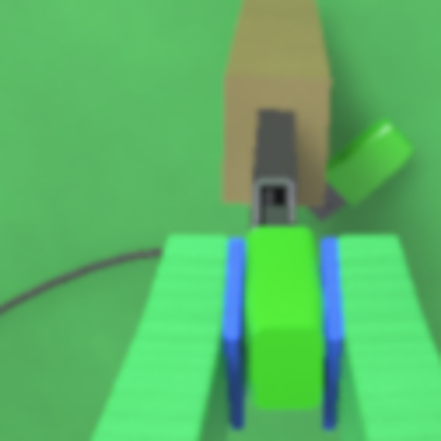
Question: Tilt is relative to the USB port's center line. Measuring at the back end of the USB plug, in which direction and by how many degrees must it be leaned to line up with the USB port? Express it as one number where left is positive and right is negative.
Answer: +2°
